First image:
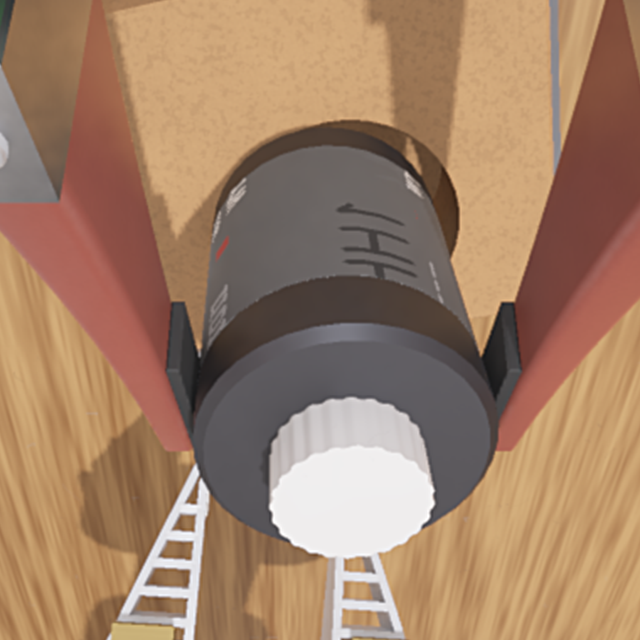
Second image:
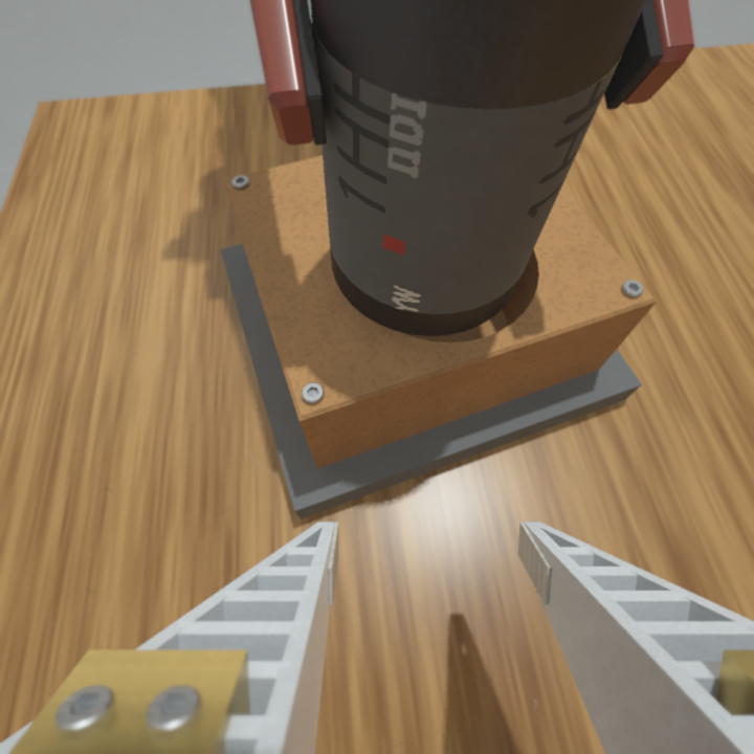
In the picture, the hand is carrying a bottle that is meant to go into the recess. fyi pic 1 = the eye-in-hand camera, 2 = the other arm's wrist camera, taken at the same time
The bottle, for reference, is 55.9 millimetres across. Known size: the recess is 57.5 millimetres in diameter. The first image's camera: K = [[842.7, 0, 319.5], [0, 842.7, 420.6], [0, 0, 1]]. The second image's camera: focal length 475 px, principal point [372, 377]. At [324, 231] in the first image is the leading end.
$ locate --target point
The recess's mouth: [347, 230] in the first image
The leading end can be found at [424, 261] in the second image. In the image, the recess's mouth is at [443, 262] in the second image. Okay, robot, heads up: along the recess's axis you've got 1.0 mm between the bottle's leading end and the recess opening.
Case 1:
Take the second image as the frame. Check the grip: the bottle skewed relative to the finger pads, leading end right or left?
left

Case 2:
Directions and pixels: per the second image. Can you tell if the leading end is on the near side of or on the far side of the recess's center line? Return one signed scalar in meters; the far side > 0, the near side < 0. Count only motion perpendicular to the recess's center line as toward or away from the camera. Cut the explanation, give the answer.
-0.002

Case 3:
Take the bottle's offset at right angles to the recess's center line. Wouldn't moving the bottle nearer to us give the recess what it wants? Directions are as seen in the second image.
No

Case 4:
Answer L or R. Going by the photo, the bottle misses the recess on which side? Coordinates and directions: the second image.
L

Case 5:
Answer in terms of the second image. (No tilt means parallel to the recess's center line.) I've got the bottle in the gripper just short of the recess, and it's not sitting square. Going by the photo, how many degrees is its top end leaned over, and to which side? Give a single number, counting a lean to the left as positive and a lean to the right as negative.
-1.8°

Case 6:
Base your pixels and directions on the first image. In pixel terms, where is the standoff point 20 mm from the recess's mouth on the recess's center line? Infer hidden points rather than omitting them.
[350, 271]

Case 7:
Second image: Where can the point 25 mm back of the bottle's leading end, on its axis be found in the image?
[435, 195]

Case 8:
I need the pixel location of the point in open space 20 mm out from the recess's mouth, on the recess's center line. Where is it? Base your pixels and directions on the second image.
[452, 211]

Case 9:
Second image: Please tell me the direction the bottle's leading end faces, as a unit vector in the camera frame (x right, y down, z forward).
[-0.02, 0.47, 0.88]

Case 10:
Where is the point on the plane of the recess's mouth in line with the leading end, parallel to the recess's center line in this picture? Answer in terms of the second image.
[423, 264]

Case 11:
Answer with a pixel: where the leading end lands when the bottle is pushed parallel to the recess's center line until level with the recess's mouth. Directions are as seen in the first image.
[324, 229]

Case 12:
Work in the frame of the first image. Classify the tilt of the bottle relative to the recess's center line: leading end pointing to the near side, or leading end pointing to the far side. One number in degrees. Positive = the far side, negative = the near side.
-0.7
